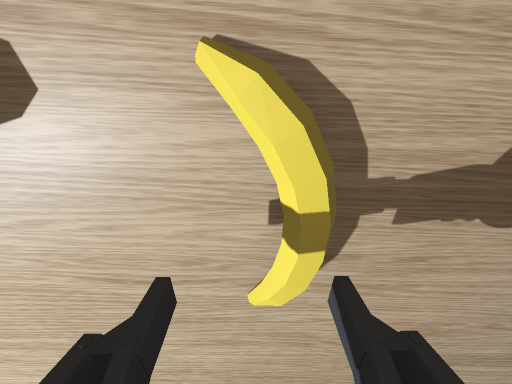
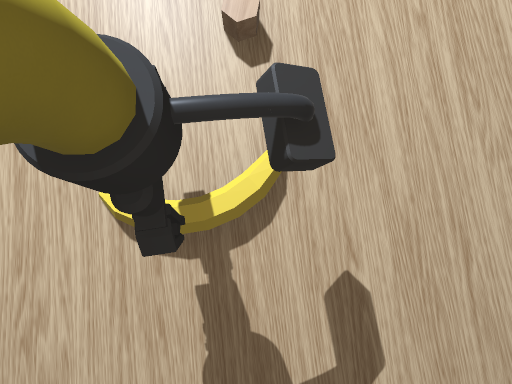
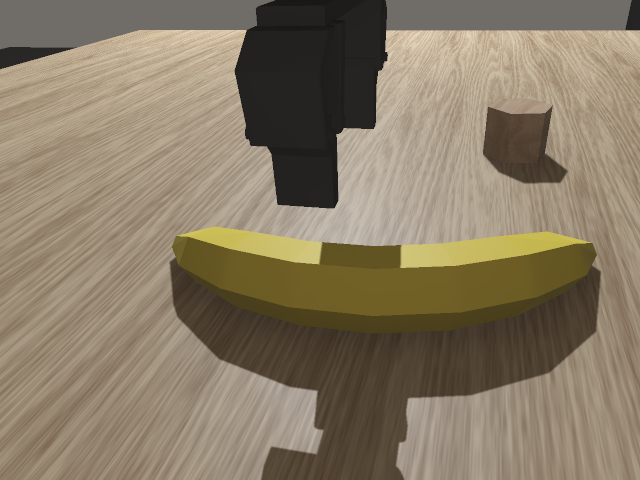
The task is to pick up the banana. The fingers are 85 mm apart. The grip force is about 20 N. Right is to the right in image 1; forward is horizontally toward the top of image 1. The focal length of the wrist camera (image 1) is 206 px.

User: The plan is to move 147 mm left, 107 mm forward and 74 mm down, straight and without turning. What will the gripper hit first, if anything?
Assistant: The hexagonal block
